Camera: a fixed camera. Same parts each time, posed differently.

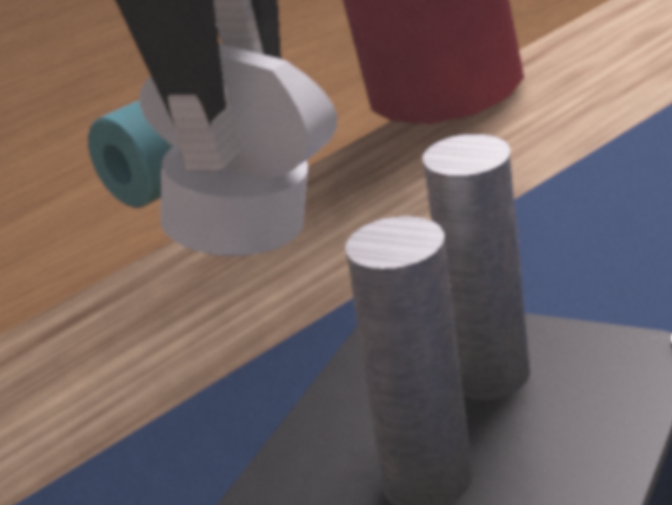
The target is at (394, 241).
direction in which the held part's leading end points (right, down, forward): [-0.15, 0.92, 0.37]

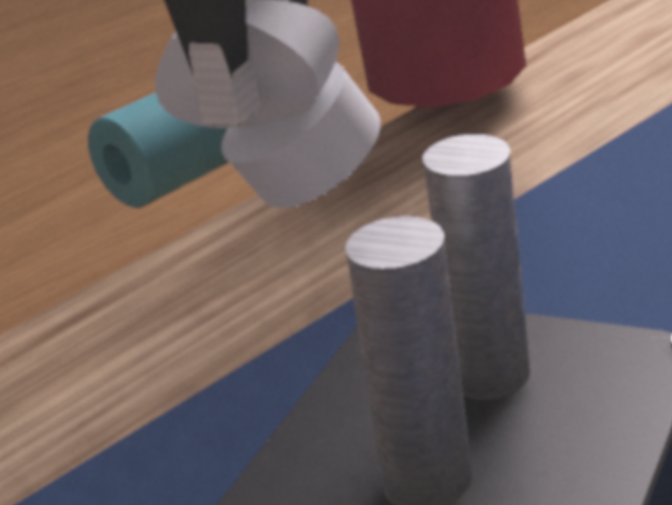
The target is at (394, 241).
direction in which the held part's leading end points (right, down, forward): [0.46, 0.72, 0.52]

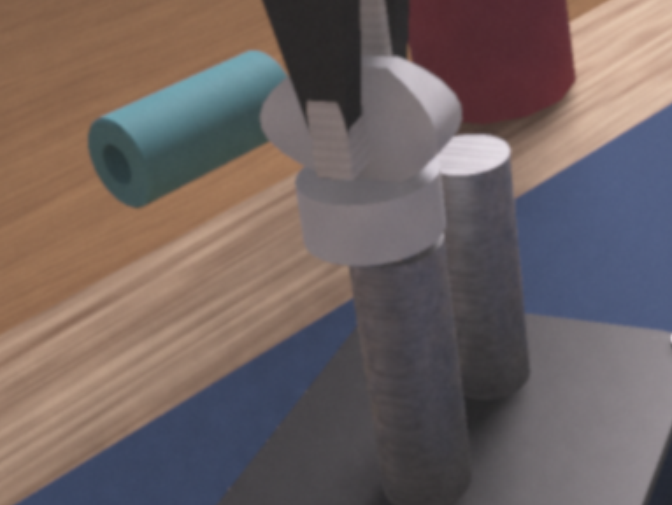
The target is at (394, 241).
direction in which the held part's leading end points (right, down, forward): [0.05, 0.93, 0.37]

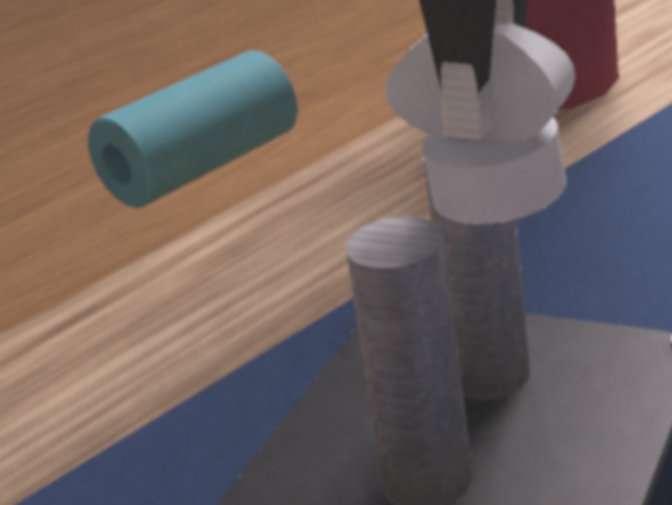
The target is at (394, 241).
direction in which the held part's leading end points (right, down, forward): [0.14, 0.91, 0.38]

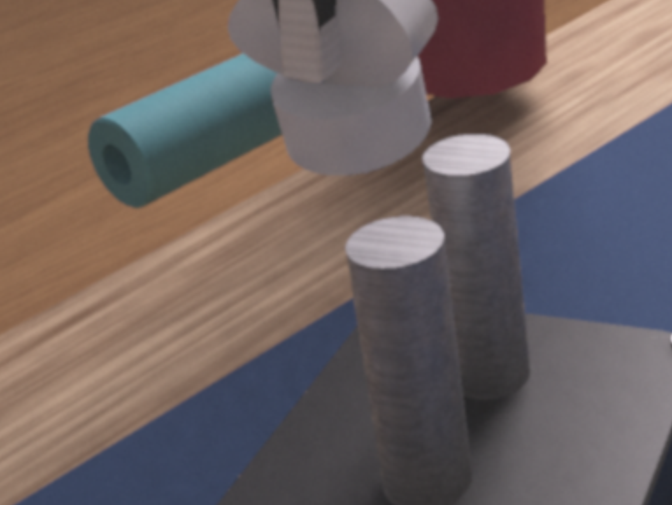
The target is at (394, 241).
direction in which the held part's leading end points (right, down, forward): [0.10, 0.83, 0.54]

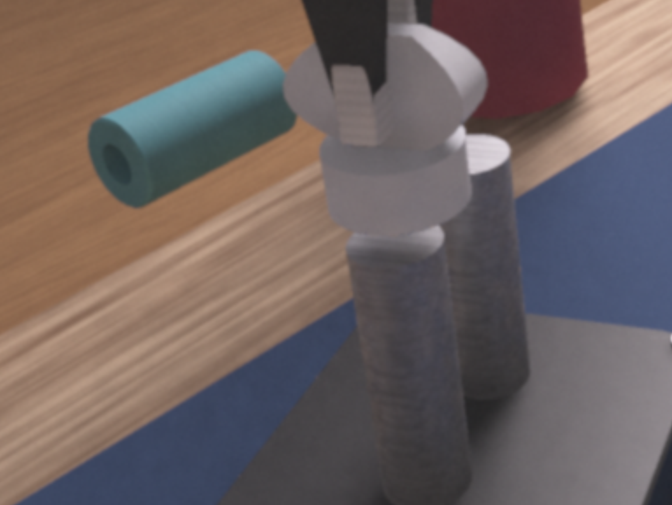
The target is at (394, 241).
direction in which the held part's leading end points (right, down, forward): [0.06, 0.91, 0.41]
